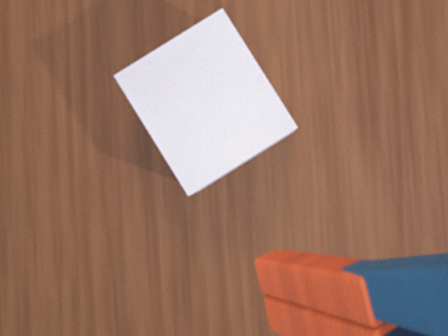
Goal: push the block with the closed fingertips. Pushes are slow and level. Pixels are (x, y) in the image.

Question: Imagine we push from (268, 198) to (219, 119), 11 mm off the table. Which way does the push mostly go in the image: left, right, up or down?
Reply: up

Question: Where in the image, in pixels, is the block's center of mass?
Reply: (210, 106)

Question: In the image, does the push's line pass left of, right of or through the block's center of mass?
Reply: Through it

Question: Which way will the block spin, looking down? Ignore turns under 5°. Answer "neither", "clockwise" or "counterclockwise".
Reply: neither
